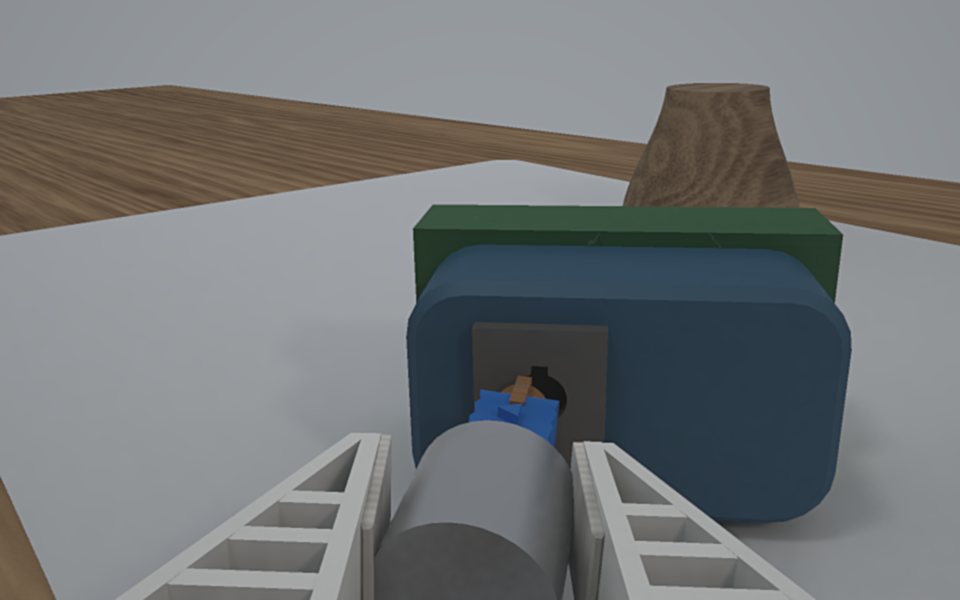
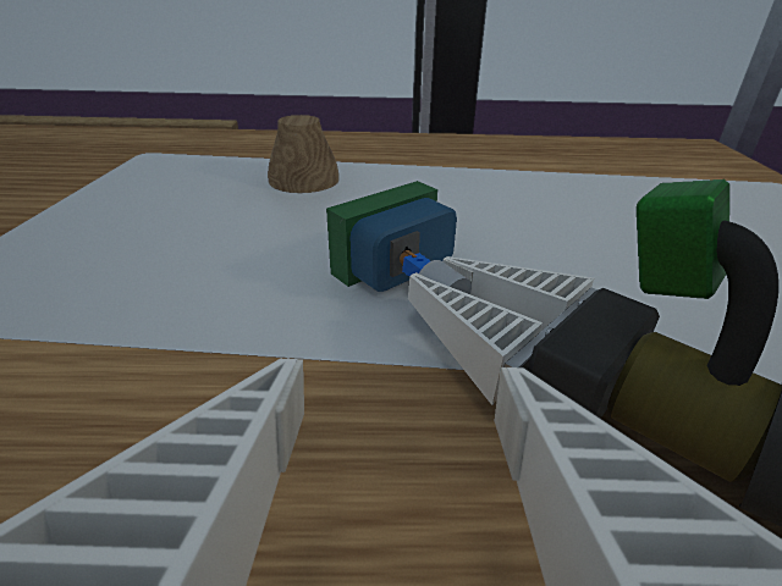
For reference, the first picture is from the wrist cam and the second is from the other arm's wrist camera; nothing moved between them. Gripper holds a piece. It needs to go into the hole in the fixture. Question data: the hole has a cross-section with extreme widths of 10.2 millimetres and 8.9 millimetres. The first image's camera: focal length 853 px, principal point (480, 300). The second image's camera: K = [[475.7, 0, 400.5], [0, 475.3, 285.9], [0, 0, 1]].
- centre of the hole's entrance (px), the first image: (539, 399)
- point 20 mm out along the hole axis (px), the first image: (529, 463)
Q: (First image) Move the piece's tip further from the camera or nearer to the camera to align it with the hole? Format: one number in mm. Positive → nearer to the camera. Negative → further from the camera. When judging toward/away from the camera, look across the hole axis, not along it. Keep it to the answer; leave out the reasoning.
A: 0.7
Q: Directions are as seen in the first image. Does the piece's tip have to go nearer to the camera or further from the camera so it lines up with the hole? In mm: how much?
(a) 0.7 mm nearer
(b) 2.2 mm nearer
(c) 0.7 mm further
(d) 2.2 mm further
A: a
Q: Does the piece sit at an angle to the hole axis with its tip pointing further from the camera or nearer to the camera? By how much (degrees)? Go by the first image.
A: nearer, 3°
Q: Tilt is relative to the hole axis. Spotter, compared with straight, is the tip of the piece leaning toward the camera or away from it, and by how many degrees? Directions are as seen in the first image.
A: Toward the camera, 3°
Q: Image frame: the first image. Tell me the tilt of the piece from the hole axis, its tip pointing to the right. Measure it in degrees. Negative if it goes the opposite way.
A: 3
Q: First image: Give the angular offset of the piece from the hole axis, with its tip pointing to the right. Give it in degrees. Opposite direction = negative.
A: 3
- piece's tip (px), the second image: (403, 256)
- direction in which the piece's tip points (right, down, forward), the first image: [0.19, -0.36, 0.91]
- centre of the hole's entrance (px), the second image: (406, 255)
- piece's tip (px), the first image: (524, 401)
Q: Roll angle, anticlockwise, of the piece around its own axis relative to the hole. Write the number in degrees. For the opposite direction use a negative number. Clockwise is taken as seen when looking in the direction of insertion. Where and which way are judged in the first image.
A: -5
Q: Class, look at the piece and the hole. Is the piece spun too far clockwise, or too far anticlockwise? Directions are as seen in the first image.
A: clockwise
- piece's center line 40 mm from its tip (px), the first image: (473, 563)
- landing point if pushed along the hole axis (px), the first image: (524, 400)
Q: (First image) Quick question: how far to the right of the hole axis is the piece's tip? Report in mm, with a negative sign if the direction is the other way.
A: -2.3
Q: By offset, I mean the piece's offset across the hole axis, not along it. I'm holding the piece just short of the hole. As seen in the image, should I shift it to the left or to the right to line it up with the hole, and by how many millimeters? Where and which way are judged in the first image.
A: To the right, 2.3 mm
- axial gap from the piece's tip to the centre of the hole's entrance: 0.4 mm
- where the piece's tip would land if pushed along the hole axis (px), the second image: (403, 256)
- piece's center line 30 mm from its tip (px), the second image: (436, 280)
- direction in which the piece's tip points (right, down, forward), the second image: [-0.60, -0.48, 0.63]
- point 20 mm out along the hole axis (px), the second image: (429, 268)
